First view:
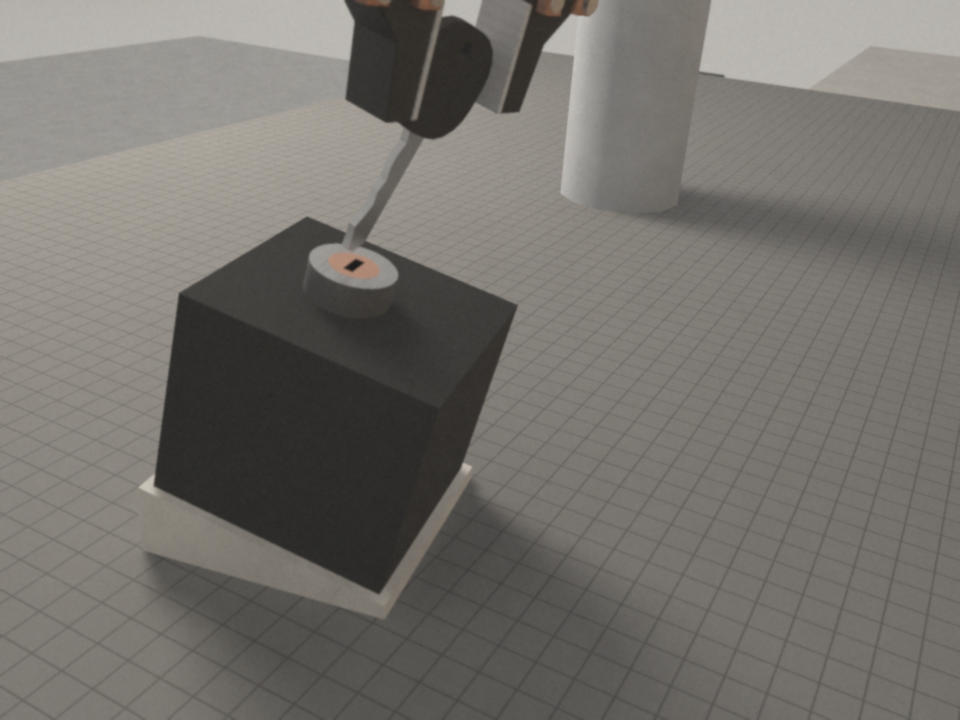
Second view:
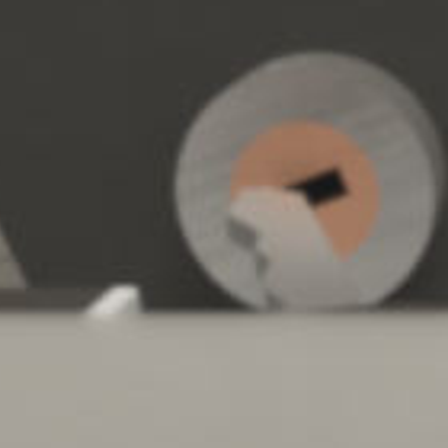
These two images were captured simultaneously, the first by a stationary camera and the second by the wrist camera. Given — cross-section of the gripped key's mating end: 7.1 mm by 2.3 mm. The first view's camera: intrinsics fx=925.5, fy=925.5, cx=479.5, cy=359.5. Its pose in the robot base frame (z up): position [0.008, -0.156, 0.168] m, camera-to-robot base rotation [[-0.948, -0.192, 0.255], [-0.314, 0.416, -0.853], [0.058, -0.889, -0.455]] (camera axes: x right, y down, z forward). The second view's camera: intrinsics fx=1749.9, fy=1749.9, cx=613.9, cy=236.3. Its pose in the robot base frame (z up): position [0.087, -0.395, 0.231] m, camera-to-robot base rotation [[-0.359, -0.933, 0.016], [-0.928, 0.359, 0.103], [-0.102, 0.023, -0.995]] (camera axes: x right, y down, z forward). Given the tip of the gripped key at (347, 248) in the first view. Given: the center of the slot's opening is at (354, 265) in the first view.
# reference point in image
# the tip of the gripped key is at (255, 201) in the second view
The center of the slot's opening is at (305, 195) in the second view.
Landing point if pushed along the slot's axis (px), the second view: (267, 188)
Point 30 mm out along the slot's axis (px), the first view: (380, 154)
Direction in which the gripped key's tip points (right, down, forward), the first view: [-0.52, 0.82, 0.26]
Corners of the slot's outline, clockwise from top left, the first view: (342, 268), (355, 258), (365, 262), (352, 272)
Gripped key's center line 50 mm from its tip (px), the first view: (449, 67)
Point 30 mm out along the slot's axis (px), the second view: (226, 286)
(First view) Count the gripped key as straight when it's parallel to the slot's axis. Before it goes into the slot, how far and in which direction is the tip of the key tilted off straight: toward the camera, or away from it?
12.0° toward the camera
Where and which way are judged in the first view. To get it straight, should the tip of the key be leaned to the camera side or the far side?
Lean it 12.0° to the far side.
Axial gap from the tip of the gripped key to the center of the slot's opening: 5.1 mm
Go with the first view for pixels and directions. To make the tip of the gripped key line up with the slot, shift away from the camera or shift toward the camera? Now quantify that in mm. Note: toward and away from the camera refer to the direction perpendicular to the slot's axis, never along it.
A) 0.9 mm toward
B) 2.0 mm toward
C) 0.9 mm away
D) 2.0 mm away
D
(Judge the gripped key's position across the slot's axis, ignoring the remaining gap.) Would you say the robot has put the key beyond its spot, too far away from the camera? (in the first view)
No
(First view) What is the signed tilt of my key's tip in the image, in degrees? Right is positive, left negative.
-15.8°
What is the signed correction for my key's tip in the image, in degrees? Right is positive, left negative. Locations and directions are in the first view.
15.8°
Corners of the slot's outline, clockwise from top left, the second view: (259, 196), (338, 165), (350, 194), (272, 225)
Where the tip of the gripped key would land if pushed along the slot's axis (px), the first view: (342, 266)
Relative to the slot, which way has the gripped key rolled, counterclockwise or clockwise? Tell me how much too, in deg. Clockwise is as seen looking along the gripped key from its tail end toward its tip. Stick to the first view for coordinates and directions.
Clockwise, 21.4°
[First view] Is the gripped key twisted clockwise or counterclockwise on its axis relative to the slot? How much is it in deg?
Clockwise, 21.4°
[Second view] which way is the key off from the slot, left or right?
left
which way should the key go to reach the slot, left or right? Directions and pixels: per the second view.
right
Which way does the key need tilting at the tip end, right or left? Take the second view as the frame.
Right
